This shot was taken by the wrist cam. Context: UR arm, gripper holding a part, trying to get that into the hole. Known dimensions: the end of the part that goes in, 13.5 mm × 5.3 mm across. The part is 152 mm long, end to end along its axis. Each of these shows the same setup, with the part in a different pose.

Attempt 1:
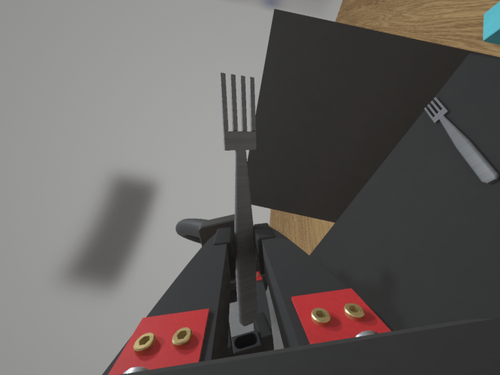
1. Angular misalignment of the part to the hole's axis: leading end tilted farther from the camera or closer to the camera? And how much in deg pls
Closer, 3°
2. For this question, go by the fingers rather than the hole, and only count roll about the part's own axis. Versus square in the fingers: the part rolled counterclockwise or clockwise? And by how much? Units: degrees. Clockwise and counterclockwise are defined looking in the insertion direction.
Counterclockwise, 20°
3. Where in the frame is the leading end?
[248, 322]
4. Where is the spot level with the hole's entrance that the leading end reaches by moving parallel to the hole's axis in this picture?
[249, 339]

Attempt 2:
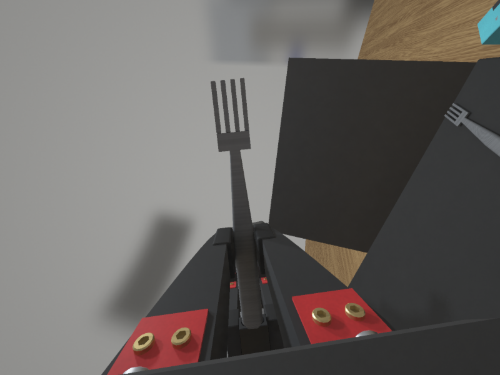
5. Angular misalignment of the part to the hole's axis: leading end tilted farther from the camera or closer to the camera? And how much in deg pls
Farther, 6°
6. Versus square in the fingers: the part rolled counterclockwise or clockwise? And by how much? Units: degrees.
Clockwise, 4°
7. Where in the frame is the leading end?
[253, 326]
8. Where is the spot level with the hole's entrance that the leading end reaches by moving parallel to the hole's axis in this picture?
[253, 329]

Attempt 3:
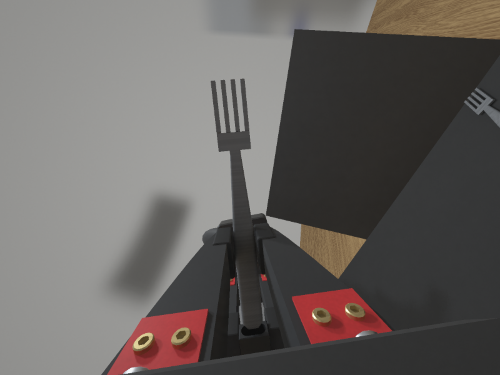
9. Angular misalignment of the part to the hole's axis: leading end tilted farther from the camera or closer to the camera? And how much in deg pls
0°
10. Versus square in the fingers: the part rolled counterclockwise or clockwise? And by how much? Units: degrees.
0°
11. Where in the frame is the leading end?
[253, 326]
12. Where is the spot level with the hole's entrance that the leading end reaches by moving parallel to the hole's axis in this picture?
[253, 329]

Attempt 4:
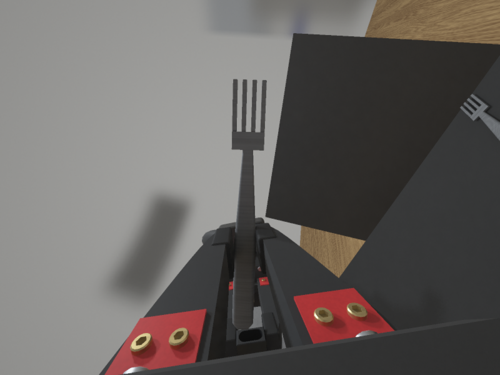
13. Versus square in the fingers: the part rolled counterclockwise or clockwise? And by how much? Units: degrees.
Clockwise, 4°
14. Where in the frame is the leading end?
[242, 327]
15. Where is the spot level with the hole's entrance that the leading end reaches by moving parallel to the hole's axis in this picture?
[243, 339]

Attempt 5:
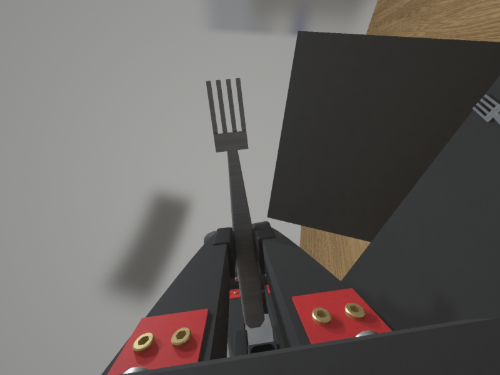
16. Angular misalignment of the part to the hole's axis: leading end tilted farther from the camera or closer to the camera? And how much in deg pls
0°
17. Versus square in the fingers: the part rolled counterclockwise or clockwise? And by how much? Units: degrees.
0°
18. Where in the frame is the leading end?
[255, 325]
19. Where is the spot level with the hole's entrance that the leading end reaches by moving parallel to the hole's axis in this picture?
[257, 343]

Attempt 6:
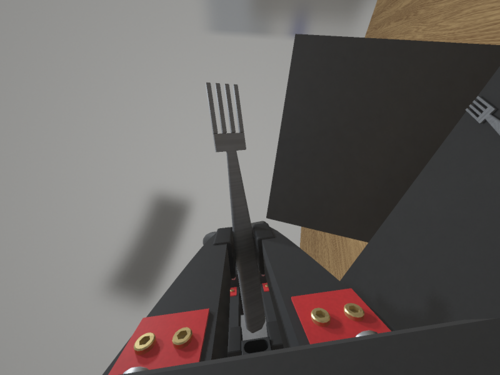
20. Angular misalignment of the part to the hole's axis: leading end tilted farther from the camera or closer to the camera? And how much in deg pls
Closer, 3°
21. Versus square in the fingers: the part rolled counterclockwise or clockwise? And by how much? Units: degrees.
Counterclockwise, 20°
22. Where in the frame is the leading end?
[256, 329]
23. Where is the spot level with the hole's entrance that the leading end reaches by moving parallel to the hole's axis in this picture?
[258, 347]

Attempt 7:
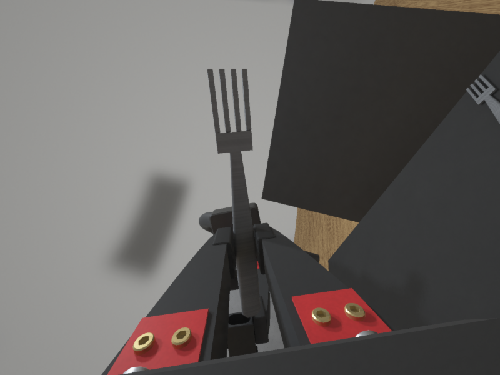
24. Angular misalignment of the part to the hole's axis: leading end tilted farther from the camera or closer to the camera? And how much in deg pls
Farther, 3°
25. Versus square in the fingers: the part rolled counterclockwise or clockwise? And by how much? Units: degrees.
Counterclockwise, 9°
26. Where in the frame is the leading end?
[251, 314]
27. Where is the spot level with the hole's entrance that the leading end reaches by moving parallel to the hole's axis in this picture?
[251, 316]

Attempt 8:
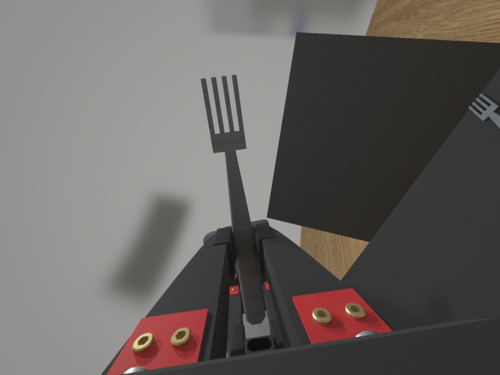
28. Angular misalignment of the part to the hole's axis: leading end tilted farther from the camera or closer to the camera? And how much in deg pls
Farther, 3°
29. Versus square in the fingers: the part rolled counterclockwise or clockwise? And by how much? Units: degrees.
0°
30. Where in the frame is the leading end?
[256, 321]
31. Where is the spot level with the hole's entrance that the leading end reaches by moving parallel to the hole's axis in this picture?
[257, 335]
